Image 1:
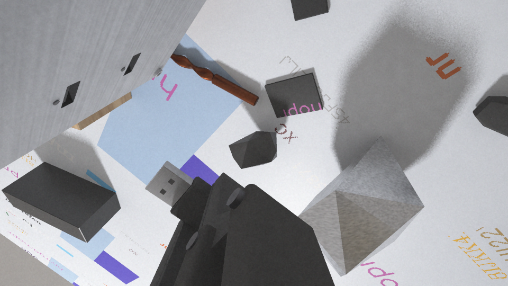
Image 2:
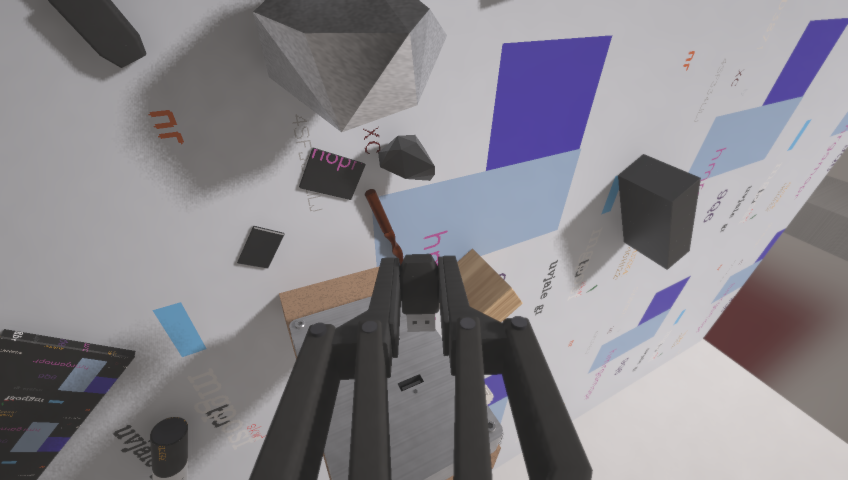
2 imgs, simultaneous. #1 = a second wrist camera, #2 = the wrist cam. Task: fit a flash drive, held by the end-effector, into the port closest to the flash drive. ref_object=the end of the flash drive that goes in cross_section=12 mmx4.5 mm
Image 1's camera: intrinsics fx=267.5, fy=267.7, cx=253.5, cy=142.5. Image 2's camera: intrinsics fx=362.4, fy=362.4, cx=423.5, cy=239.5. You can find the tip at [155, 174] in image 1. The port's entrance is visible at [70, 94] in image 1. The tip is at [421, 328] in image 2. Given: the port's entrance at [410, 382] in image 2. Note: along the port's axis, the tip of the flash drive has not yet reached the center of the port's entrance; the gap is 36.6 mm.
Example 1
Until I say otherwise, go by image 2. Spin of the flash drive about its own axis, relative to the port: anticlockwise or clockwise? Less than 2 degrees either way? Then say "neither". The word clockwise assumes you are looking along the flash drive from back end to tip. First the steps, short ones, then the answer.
Across its tip, its midline runs from [407, 328] to [435, 327]
Matched to the port, that would run from [408, 333] to [433, 323]
So it's rolled about 27° clockwise
Final answer: Clockwise
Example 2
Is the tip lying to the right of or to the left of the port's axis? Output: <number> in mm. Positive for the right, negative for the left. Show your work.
Tip at [421, 328], port at [410, 382]
Gap along the axis ≈ 36.6 mm
Pushed straight in, it lands at [416, 378]
Its miss has a component of 5.6 px to the right
Scale that way ≈ 2.05 px/mm
Offset = 5.6 / 2.05 = 2.7 mm
Final answer: 2.7
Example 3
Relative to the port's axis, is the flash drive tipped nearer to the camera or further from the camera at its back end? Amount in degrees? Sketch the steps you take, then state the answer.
If it were straight, the flash drive would be seen about 41° from end-on
It's seen about 44° from end-on
Its back end leans 44 - 41 = 3° further from the camera, so its tip points nearer to the camera
Final answer: Further, 3 degrees
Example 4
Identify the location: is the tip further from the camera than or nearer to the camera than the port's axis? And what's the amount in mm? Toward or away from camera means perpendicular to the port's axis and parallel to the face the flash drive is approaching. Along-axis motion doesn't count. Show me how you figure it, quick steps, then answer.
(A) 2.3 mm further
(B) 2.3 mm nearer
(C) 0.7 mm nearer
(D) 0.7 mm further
Image 2: tip at [421, 328], port at [410, 382]
Image 1: tip at [155, 174], port at [70, 94]
Let g be the gap along the axis, d the offset away from image 2's camera, and s the offset to the right in image 2
s ≈ 2.7 mm
In image 2 it looks 22.1 mm out along the axis: 0.55 g + 0.84 d - 0.01 s = 22.1
In image 1 it looks 35.6 mm out along the axis: 0.94 g + 0.3 d + 0.16 s = 35.6
Solving: g = 36.7 mm, d = 2.3 mm
Final answer: A
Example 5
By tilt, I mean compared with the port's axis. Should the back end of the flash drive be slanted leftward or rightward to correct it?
It should be slanted rightward.
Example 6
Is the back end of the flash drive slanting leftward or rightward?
It slants leftward.
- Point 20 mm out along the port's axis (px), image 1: [120, 138]
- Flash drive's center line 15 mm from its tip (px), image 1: [190, 198]
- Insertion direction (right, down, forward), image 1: [-0.70, -0.69, -0.19]
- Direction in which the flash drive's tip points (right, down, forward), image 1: [-0.76, -0.61, -0.22]
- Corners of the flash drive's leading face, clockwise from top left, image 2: [407, 324], [435, 323], [435, 331], [407, 332]
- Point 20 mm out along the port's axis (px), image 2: [412, 356]
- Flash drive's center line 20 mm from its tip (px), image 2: [419, 292]
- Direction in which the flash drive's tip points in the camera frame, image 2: [0.03, 0.85, 0.53]
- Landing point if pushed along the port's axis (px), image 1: [70, 100]
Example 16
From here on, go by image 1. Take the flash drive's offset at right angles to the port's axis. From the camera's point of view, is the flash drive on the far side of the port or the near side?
The far side
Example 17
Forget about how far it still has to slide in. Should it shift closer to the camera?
Yes
